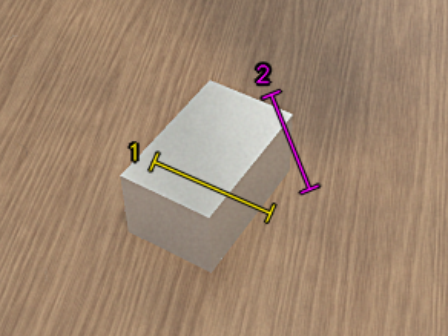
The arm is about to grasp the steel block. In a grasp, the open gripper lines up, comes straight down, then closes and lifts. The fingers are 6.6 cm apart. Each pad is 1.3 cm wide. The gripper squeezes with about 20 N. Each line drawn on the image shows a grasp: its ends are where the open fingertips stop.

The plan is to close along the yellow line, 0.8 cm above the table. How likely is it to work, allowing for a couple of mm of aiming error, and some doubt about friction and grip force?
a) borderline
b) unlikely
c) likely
c
